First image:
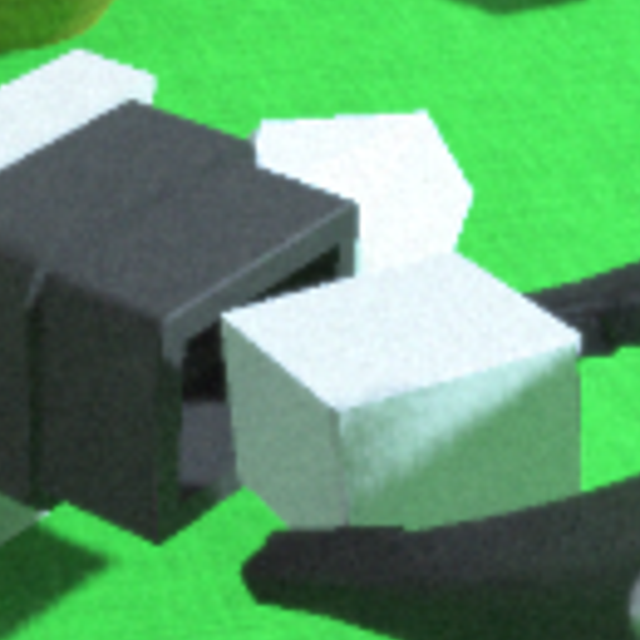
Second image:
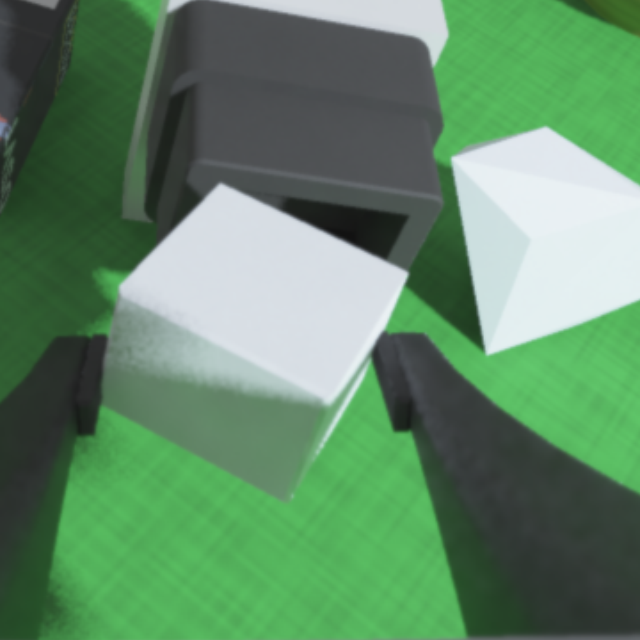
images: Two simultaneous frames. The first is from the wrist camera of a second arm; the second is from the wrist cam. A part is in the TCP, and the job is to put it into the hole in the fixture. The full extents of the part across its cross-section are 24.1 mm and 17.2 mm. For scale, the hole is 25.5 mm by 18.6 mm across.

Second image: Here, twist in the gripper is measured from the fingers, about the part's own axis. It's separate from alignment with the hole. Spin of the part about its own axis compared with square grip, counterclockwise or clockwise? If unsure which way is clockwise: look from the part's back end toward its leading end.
clockwise

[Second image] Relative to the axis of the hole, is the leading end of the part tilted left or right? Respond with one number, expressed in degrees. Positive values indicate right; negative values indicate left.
+24

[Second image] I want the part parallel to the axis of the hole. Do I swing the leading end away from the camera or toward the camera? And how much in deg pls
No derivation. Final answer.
toward, 19°

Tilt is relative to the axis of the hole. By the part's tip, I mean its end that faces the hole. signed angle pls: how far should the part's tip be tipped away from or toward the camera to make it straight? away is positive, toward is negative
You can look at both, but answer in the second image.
-19°

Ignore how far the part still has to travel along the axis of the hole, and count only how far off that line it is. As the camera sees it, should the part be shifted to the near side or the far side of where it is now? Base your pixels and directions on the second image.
the far side

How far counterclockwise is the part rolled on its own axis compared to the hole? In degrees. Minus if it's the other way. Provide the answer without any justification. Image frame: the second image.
+2

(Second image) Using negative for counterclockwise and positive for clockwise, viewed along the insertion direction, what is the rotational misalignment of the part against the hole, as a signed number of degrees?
-2°
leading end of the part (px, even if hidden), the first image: (342, 362)
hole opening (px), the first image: (259, 373)
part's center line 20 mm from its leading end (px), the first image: (439, 440)
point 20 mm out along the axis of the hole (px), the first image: (428, 443)
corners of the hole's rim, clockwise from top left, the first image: (183, 342), (339, 242), (329, 401), (178, 506)
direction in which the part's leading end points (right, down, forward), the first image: [-0.33, -0.41, 0.85]
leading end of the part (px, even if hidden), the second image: (295, 280)
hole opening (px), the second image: (293, 248)
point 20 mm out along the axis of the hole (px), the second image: (301, 374)
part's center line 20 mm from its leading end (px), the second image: (223, 375)
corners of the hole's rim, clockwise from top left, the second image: (213, 185), (410, 214), (363, 304), (184, 280)
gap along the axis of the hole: 11 mm
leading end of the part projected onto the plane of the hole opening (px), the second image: (290, 213)
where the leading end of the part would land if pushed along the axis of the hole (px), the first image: (249, 325)

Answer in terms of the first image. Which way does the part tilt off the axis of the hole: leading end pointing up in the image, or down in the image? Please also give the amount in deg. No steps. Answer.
up, 9°

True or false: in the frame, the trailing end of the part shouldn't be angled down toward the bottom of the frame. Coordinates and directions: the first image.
True
